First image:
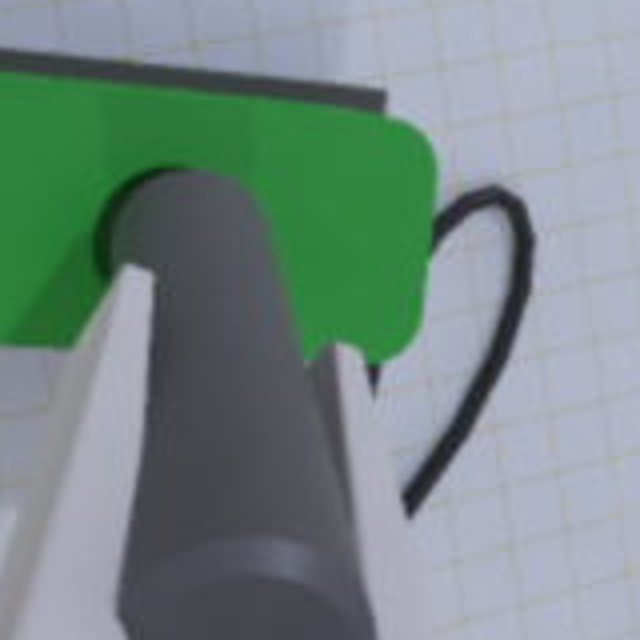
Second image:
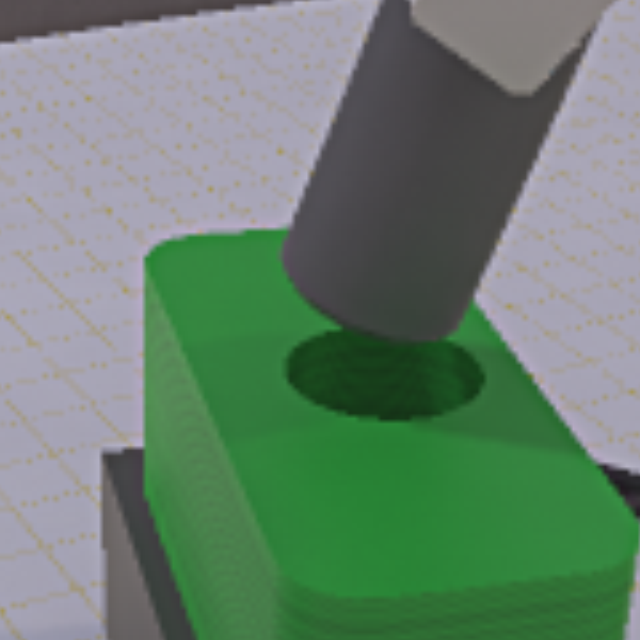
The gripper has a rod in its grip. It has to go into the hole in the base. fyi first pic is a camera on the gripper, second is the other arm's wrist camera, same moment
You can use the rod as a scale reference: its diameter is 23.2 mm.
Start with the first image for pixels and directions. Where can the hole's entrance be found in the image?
[169, 243]
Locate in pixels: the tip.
[190, 237]
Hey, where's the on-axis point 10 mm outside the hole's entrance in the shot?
[183, 254]
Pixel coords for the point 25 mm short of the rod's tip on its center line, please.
[201, 319]
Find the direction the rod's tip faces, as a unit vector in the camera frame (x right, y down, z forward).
[-0.07, -0.27, 0.96]
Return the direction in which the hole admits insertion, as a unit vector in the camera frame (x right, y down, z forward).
[-0.24, 0.00, 0.97]
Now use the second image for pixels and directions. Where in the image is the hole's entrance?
[384, 371]
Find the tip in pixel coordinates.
[366, 297]
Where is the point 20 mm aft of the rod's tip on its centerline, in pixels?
[428, 153]
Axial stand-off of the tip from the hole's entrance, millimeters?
9.6 mm
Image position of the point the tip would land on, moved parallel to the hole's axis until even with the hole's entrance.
[361, 369]
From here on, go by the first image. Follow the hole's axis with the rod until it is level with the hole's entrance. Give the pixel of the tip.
[176, 227]
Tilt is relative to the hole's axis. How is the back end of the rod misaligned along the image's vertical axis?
Tilted down
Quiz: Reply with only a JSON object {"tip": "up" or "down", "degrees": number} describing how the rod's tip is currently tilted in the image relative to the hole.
{"tip": "up", "degrees": 16}
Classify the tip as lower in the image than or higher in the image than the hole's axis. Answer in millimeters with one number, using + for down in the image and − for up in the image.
-2.5
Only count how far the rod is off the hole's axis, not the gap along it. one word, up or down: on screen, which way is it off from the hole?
up
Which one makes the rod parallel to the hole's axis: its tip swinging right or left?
left
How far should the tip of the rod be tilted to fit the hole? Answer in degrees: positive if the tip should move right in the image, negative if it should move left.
-9°
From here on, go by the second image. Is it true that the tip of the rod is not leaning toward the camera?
Yes
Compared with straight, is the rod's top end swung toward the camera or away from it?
The top end is swung toward the camera.
